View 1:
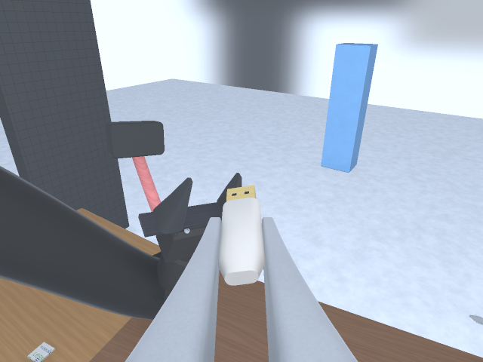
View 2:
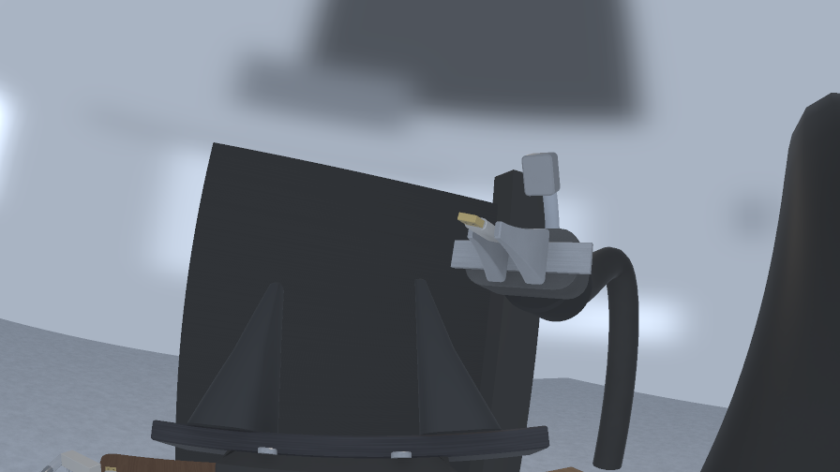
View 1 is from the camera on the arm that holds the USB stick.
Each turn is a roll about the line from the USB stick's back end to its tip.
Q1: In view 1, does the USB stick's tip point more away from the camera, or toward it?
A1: away
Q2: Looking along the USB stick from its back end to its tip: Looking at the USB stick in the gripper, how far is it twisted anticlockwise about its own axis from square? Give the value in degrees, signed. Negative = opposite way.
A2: 10
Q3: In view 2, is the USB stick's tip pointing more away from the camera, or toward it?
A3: toward
